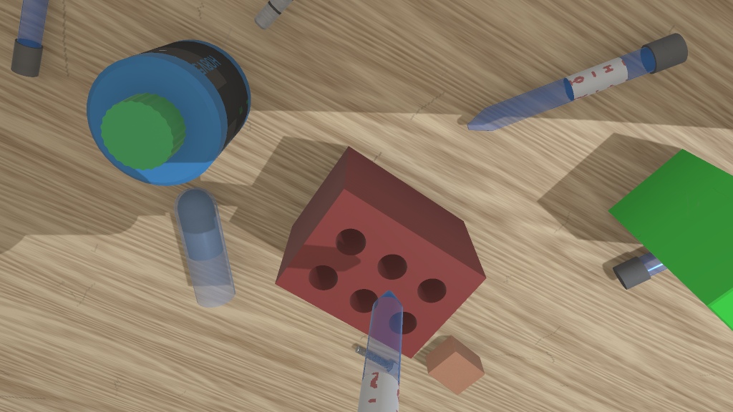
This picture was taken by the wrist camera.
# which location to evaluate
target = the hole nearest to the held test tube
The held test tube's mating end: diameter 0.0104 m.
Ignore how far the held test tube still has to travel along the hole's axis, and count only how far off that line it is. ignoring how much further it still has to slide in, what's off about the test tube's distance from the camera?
it's too close

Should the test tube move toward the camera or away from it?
away

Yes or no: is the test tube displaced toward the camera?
Yes

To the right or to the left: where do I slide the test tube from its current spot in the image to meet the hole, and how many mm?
To the right, 2 mm

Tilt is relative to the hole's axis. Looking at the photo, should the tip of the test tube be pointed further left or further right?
It should be pointed further left.

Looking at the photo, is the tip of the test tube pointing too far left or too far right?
It's pointing too far right.
